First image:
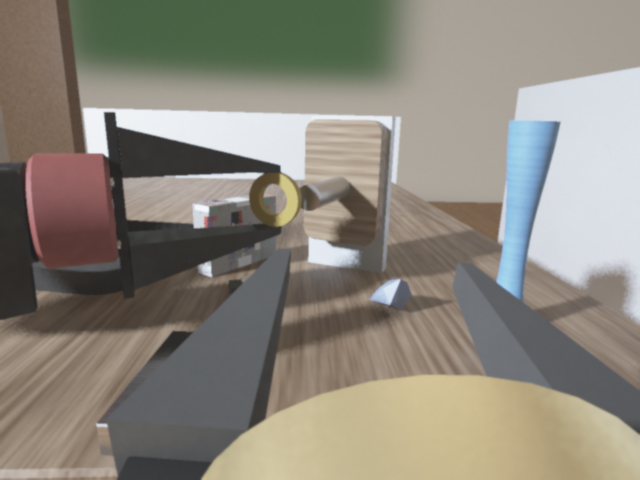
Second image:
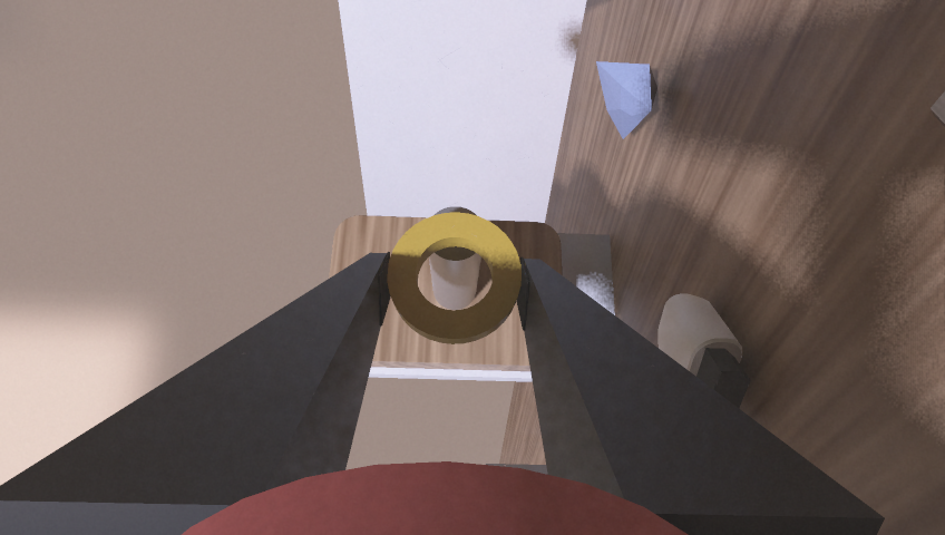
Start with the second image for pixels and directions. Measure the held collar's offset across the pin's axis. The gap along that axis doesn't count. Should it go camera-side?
No.

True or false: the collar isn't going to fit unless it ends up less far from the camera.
False
